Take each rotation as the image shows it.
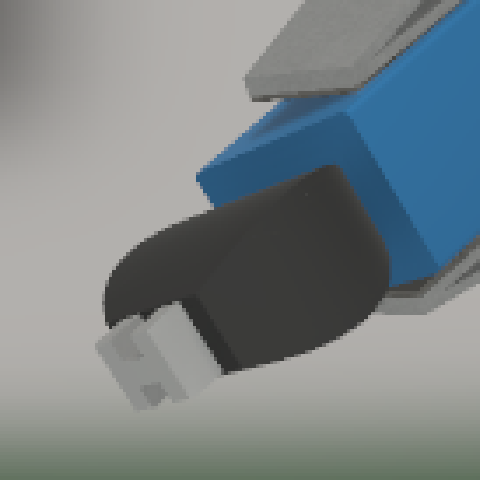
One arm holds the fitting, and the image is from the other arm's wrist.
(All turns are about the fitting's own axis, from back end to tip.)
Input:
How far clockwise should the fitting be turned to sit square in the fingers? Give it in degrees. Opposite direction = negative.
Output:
+16
